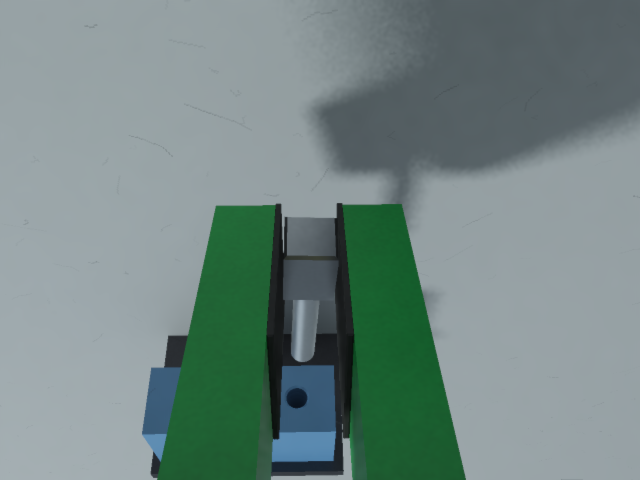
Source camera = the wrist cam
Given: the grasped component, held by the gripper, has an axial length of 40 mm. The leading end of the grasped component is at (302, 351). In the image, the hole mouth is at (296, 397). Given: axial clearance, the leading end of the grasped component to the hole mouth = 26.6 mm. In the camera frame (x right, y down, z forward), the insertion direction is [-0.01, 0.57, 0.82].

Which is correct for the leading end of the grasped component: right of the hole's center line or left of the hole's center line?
Right
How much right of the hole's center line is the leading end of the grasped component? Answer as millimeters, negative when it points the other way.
1.8
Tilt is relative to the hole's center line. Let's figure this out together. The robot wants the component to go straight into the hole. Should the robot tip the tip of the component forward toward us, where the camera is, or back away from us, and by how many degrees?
Back away from us, 3 degrees.
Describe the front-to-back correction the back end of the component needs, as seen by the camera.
Leaning toward the camera
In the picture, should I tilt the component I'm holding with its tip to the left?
No
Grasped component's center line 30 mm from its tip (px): (308, 270)
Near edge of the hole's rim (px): (297, 407)
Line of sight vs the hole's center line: 21°
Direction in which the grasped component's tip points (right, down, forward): [-0.06, 0.61, 0.79]
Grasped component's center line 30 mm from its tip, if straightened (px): (300, 277)
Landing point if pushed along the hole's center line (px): (304, 397)
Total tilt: 4°
